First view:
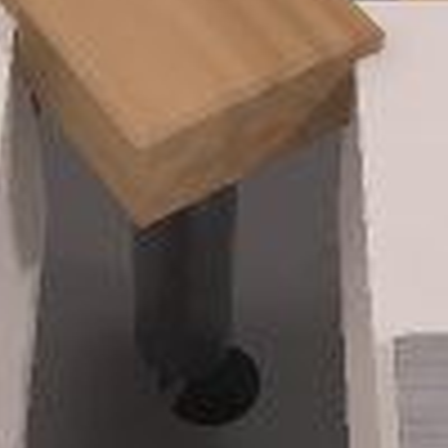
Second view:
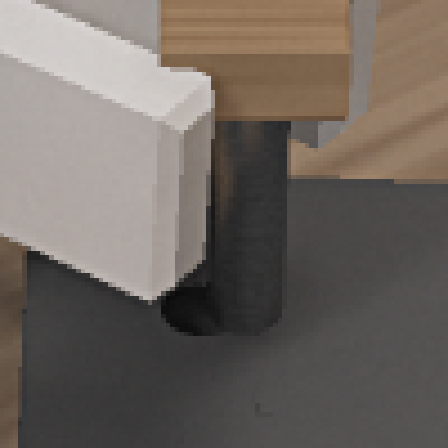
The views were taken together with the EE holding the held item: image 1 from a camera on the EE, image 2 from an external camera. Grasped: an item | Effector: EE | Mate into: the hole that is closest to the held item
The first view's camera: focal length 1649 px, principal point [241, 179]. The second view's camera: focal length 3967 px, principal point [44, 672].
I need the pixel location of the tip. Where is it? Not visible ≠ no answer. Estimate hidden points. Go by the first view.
[183, 341]
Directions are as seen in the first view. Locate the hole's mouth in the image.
[210, 382]
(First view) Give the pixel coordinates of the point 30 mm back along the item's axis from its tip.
[184, 89]
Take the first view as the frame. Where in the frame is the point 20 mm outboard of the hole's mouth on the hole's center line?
[206, 219]
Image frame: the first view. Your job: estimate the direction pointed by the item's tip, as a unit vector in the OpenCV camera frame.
[-0.03, 0.63, 0.77]
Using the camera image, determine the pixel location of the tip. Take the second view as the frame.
[244, 312]
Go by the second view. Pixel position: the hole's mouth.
[200, 310]
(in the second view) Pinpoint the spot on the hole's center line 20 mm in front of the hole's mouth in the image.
[213, 151]
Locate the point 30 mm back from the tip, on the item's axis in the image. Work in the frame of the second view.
[251, 69]
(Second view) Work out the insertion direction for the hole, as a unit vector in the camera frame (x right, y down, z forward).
[-0.04, 0.71, 0.70]
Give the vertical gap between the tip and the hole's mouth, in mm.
0 mm
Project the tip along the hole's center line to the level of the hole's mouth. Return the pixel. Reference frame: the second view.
[244, 314]
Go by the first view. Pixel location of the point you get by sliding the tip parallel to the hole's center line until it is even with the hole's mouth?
[183, 343]
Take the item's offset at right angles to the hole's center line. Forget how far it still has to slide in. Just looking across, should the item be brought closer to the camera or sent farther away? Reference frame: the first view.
closer
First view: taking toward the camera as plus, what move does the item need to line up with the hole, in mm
+4 mm
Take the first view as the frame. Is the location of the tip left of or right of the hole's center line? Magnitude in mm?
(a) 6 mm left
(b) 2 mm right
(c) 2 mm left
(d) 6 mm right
c
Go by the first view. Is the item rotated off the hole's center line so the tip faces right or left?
Left
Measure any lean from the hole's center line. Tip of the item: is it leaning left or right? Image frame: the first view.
Left.
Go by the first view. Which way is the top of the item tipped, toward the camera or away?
toward
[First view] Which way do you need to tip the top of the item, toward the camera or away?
away
